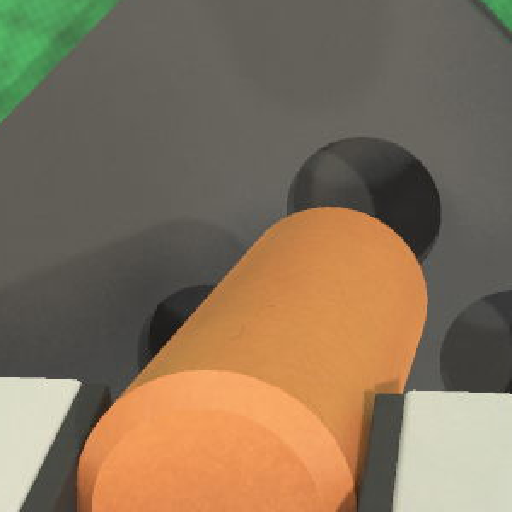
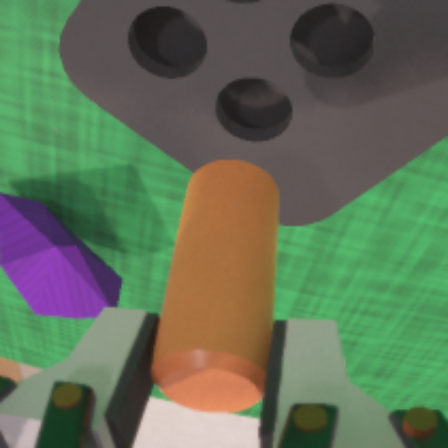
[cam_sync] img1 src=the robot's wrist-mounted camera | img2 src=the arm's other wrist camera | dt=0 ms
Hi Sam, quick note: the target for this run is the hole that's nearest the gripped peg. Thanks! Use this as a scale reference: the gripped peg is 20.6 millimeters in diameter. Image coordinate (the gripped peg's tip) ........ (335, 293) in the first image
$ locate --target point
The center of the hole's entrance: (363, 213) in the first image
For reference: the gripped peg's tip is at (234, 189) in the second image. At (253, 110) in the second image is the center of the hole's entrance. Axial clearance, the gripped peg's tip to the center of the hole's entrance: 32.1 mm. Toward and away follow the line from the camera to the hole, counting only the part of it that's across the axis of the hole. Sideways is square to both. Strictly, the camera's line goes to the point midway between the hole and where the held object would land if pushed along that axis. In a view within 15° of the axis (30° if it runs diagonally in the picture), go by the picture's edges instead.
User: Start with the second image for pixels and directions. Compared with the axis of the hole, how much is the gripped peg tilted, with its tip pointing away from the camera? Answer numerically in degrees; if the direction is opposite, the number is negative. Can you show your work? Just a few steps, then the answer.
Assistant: If it were straight, the gripped peg would be seen about 44° from end-on
It's seen about 43° from end-on
Its rear end leans 44 - 43 = 1° closer to the camera, so its tip points farther from the camera
So: 1

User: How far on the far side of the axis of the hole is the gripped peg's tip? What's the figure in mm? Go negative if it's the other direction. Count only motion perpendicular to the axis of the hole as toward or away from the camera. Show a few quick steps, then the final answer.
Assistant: The second image: tip at (234, 189), hole at (253, 110)
The first image: tip at (335, 293), hole at (363, 213)
Let g be the gap along the axis, d the offset away from the second image's camera, and s the offset to the right in the second image
s ≈ -0.7 mm
In the second image it looks 18.1 mm out along the axis: 0.58 g + 0.81 d = 18.1
In the first image it looks 9.2 mm out along the axis: 0.27 g - 0.95 d + 0.15 s = 9.2
Solving: g = 32.1 mm, d = -0.7 mm
So: -0.7
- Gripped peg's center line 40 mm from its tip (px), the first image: (243, 455)
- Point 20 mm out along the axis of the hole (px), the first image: (345, 255)
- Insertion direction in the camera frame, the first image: [0.01, -0.17, 0.99]
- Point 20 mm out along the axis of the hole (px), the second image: (243, 158)
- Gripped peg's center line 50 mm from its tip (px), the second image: (209, 390)
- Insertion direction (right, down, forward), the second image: [0.03, -0.68, 0.73]
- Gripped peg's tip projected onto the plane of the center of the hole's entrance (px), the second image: (251, 108)
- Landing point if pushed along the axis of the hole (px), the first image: (367, 218)

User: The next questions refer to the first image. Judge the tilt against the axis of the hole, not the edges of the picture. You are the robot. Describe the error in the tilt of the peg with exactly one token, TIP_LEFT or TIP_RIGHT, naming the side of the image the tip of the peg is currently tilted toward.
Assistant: TIP_RIGHT
